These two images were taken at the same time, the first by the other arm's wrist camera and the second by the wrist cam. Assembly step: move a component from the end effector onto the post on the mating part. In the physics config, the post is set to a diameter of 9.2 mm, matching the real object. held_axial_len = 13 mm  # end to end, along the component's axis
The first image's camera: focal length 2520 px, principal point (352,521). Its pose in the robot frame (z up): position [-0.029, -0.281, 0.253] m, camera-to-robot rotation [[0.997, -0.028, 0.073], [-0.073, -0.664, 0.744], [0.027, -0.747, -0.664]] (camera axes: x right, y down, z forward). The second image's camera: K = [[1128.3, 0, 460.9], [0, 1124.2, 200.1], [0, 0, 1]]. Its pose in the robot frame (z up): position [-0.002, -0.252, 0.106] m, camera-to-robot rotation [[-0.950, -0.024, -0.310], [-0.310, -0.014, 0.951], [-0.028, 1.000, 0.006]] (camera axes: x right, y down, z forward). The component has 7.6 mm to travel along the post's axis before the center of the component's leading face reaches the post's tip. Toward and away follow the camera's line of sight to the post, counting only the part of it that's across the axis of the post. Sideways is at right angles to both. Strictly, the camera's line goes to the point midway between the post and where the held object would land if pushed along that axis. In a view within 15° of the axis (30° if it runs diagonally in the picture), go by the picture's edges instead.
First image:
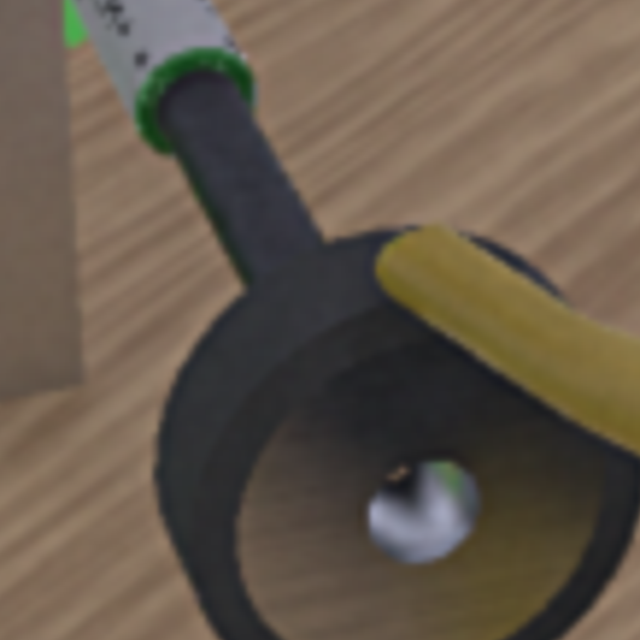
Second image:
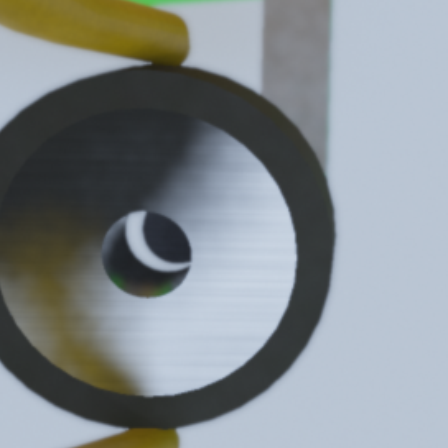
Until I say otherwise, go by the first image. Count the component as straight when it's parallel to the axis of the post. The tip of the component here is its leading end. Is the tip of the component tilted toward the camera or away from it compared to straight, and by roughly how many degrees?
Away from the camera, 10°
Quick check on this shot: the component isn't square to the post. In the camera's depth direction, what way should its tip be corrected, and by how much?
Toward the camera, 10°
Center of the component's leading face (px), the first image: (376,436)
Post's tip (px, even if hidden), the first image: (350,384)
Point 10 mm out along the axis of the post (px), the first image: (388,452)
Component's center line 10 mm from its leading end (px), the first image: (412,493)
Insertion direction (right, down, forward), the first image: [-0.33, -0.63, 0.70]
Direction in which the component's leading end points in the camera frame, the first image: [-0.30, -0.51, 0.81]
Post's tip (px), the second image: (178,228)
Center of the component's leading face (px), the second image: (167,231)
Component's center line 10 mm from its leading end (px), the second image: (152,249)
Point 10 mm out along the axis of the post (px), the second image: (161,231)
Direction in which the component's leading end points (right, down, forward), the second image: [-0.08, -0.17, 0.98]
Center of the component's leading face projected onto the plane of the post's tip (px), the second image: (180,229)
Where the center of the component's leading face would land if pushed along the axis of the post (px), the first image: (347,384)
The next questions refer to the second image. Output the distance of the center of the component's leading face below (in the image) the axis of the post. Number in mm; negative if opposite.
0.0
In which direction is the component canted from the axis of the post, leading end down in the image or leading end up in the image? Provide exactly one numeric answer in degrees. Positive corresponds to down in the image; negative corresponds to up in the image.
-10
